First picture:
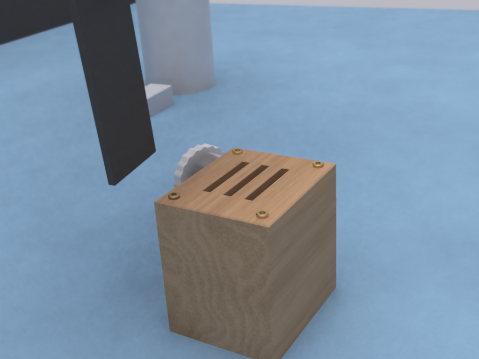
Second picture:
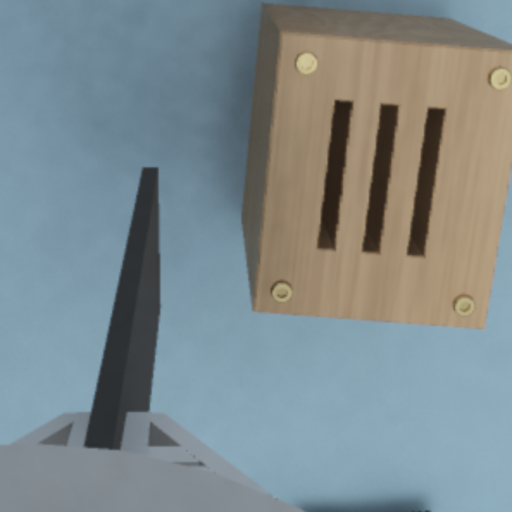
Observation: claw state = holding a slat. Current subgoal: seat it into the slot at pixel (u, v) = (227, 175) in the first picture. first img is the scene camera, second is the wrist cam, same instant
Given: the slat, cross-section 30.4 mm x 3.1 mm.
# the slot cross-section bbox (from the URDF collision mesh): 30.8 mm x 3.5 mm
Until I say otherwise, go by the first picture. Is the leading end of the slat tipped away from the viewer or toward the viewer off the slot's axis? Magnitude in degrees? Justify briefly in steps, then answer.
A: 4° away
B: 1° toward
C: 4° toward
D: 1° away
If it were straight, the slat would be seen about 68° from end-on
It's seen about 64° from end-on
Its tail end leans 68 - 64 = 4° toward the viewer, so its leading end points away from the viewer
So: A
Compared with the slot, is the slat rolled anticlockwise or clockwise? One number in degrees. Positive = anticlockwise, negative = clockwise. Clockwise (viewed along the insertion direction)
5
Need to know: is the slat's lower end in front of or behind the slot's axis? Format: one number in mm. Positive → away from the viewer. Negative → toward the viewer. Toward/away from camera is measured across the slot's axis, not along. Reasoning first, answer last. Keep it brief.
The first picture: leading end at [133, 167], slot at [227, 175]
The second picture: leading end at [151, 238], slot at [334, 176]
Let g be the gap along the axis, d the offset away from the first picture's camera, and s the offset to the right in the first picture
s ≈ -36.9 mm
In the first picture it looks 6.0 mm out along the axis: 0.91 g + 0.4 d + 0.03 s = 6.0
In the second picture it looks -4.7 mm out along the axis: 0.31 g - 0.95 d - 0.09 s = -4.7
Solving: g = 3.6 mm, d = 9.6 mm
So: 9.6
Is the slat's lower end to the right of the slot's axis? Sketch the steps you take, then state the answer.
Leading end at [133, 167], slot at [227, 175]
Gap along the axis ≈ 3.5 mm
Pushed straight in, it lands at [134, 175]
Its miss has a component of 92.0 px to the left
Scale that way ≈ 2.49 px/mm
Offset = 92.0 / 2.49 = 36.9 mm
So: No
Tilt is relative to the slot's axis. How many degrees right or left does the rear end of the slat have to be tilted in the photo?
3° right.
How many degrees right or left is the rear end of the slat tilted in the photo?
3° left.
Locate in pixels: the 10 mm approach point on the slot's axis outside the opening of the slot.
[225, 152]
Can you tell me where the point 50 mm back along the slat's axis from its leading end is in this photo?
[109, 48]
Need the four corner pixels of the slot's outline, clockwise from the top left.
[202, 190], [242, 161], [249, 162], [210, 191]
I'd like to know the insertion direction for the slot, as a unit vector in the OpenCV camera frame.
[0.06, 0.91, 0.40]
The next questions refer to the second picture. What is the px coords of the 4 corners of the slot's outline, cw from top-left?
[334, 100], [352, 101], [334, 250], [317, 248]
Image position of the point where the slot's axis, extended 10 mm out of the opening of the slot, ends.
[342, 191]
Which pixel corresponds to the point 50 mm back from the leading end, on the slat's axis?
[129, 385]
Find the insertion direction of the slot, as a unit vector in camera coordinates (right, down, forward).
[0.00, -0.23, 0.97]
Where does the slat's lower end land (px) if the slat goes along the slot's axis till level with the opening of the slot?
[153, 232]
